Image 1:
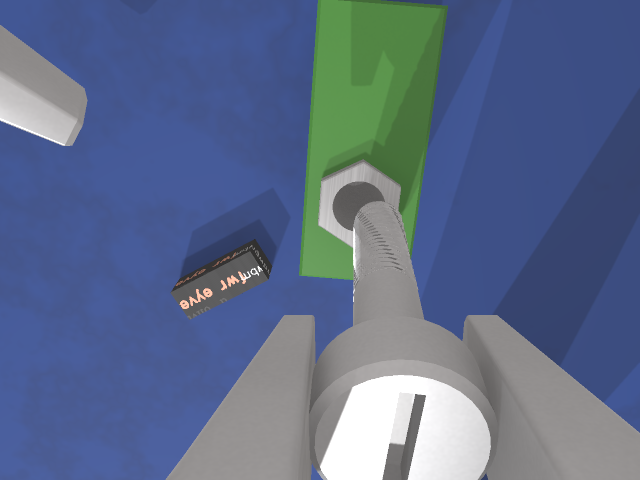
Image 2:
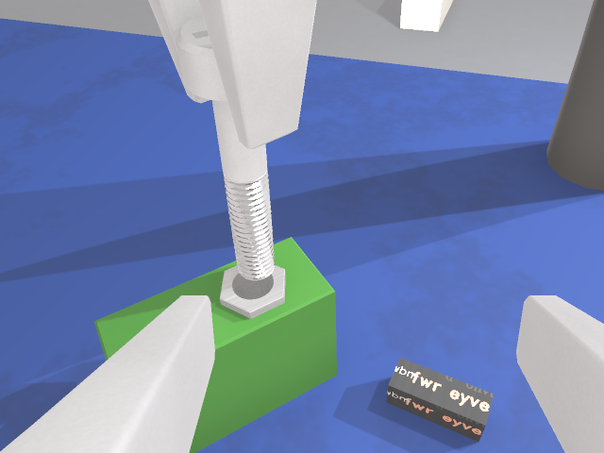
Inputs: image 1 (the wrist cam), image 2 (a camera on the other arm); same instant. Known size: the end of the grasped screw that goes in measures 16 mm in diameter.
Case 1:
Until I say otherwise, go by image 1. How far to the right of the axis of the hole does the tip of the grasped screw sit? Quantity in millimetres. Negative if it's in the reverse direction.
5.2
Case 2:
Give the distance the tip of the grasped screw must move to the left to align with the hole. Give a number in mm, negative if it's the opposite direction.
5.2
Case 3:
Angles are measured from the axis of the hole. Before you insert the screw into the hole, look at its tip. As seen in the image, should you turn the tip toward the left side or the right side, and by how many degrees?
The left side, 2 degrees
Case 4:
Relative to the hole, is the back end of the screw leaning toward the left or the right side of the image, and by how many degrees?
Toward the left side, 2 degrees
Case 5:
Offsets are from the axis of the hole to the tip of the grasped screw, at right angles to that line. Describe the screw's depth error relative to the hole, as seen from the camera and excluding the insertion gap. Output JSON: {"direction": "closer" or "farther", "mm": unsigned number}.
{"direction": "farther", "mm": 6.4}
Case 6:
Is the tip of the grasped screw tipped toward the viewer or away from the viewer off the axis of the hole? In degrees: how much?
Toward, 1°
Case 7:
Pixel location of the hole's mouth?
[358, 207]
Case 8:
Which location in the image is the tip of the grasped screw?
[377, 223]
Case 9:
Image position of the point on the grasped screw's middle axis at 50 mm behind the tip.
[385, 295]
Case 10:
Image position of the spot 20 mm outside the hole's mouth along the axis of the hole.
[361, 227]
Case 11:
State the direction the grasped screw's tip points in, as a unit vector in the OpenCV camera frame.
[0.06, -0.38, 0.92]
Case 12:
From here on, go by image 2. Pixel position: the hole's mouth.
[252, 283]
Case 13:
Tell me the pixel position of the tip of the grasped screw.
[256, 267]
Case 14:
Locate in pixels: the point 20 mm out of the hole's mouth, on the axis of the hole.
[246, 248]
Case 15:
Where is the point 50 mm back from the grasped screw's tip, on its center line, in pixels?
[245, 171]
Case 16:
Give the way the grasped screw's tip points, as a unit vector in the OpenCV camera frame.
[0.01, 0.73, 0.69]
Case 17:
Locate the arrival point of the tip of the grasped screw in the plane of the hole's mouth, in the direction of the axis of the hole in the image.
[256, 268]
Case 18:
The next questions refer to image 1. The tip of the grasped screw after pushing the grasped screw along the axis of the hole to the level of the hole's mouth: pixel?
[377, 222]
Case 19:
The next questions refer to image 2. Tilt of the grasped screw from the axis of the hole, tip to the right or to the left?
Left
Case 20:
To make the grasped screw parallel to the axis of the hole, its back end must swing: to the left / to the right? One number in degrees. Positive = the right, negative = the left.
-2
